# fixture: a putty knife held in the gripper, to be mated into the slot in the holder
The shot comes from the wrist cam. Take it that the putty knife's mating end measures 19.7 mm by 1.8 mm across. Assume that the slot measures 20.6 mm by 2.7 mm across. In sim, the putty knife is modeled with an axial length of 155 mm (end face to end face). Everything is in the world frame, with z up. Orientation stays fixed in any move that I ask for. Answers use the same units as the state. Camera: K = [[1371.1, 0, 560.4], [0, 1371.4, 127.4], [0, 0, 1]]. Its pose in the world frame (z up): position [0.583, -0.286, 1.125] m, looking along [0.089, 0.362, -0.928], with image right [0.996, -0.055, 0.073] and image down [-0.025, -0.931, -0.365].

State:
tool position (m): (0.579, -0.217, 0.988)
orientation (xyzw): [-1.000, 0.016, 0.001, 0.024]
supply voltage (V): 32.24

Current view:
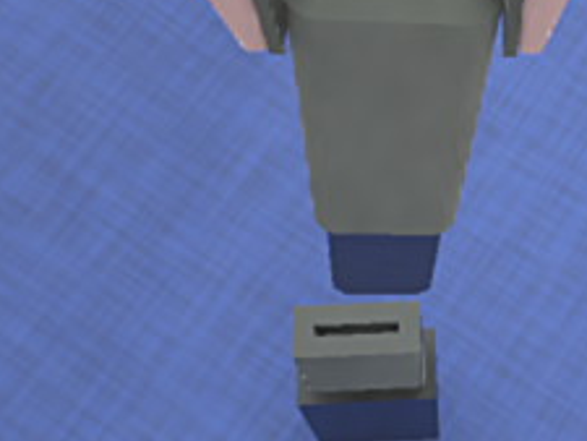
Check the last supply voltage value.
32.24 V
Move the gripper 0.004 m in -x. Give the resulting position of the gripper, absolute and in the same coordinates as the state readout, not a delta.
(0.575, -0.217, 0.988)
